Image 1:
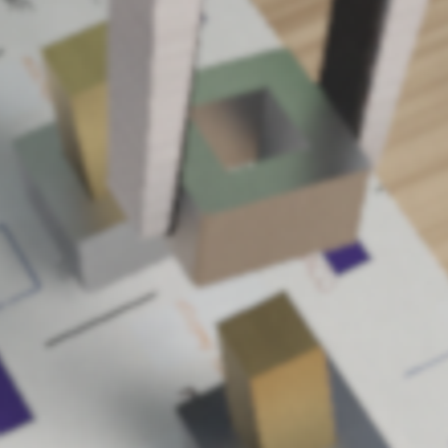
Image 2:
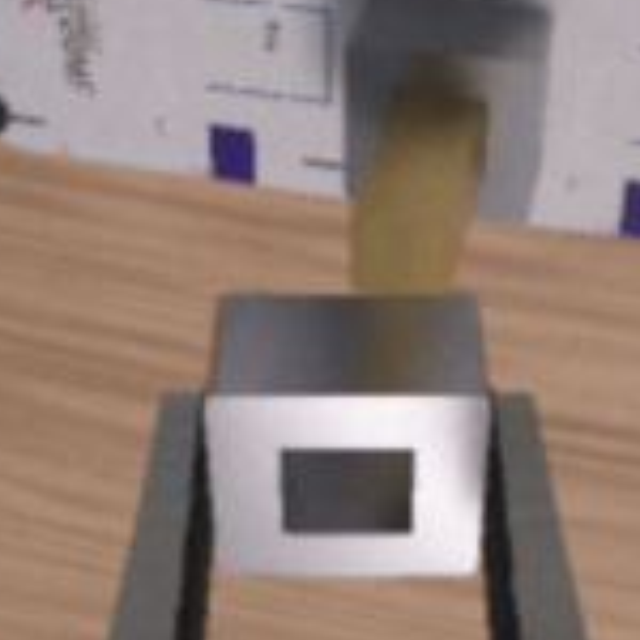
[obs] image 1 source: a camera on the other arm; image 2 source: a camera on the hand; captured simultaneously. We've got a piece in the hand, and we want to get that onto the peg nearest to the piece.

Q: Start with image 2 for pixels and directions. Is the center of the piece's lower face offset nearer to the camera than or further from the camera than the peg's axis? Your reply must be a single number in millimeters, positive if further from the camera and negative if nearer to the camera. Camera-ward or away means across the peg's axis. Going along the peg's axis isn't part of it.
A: -3.6

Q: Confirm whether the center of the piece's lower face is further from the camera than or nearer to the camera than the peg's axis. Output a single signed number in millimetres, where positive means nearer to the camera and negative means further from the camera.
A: 3.6

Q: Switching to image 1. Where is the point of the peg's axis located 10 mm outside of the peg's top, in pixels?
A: (260, 284)

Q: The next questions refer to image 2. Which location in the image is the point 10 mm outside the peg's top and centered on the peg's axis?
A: (376, 330)

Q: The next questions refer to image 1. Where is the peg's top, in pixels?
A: (268, 333)

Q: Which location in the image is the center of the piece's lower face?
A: (236, 203)

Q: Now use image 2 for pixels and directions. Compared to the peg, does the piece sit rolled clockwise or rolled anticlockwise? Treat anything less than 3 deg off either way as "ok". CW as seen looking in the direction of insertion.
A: ok

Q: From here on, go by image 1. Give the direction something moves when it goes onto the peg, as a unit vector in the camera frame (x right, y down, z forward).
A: [0.04, 0.56, 0.83]

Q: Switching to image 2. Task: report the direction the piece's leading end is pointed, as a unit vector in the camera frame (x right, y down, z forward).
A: [0.00, -0.49, 0.87]

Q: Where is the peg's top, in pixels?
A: (399, 260)

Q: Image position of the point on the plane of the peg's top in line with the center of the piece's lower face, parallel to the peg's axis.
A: (399, 230)

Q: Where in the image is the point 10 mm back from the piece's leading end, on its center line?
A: (347, 475)

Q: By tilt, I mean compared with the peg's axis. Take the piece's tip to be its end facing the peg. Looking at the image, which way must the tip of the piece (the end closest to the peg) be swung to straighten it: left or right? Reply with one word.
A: right

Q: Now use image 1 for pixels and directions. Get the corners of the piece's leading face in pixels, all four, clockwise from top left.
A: (112, 165), (275, 120), (361, 242), (194, 292)

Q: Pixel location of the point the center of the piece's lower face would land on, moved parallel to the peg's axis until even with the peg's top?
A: (254, 312)

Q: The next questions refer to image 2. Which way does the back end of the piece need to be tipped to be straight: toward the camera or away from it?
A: The back end needs to be tipped away from the camera.

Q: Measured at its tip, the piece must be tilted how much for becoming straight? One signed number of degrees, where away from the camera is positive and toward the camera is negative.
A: -4°

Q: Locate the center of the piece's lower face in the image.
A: (347, 385)

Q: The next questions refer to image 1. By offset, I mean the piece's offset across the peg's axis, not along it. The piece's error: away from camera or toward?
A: Away from the camera.

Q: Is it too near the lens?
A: No
